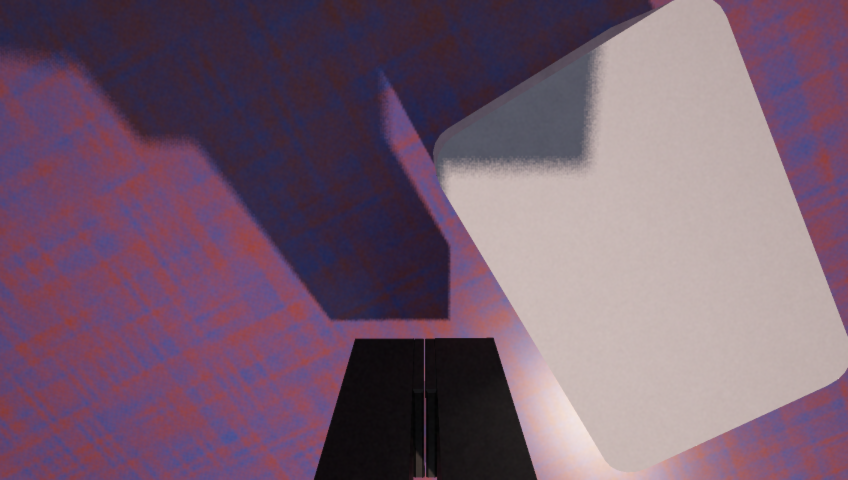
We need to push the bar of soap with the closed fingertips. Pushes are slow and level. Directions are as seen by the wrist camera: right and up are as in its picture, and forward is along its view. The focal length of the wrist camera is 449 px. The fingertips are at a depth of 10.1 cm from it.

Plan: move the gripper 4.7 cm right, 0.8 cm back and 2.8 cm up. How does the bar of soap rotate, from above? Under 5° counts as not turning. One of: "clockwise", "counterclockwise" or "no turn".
no turn

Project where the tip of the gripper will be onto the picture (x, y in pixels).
(651, 252)

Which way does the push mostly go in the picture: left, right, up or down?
right

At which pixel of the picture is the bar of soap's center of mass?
(628, 250)

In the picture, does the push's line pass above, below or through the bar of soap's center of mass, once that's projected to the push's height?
Through it

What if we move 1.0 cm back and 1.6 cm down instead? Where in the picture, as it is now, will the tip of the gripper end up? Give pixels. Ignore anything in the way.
(424, 467)

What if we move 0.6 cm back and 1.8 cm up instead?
(424, 299)

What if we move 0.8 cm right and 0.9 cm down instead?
(458, 417)

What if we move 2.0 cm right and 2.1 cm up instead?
(513, 281)
